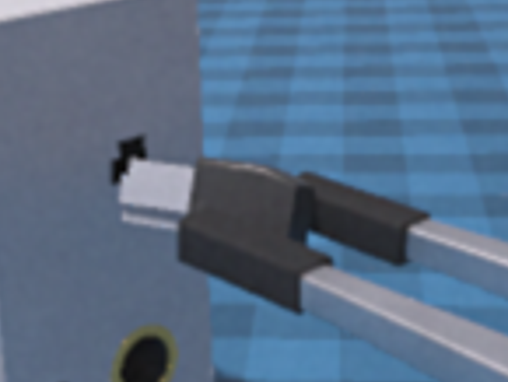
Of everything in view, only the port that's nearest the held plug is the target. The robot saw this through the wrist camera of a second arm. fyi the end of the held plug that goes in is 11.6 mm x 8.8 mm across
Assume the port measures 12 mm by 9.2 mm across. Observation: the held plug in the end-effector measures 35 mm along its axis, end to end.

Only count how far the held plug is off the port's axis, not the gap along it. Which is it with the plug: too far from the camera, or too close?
Too close to the camera, 5.1 mm.
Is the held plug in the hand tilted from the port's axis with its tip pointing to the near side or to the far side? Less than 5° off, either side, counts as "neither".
Near side
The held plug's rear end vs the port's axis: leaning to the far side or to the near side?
Far side
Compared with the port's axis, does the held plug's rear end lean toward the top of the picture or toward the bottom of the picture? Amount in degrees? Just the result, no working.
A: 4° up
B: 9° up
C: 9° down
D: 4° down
B
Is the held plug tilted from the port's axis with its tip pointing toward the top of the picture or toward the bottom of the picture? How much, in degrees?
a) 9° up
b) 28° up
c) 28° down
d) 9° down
d
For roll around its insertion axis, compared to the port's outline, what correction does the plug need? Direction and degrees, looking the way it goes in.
Counterclockwise 24°
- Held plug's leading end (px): (134, 191)
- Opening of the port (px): (133, 166)
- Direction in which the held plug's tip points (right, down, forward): [-0.85, -0.12, 0.51]
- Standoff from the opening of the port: 0.88 cm
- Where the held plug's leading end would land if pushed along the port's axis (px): (107, 181)
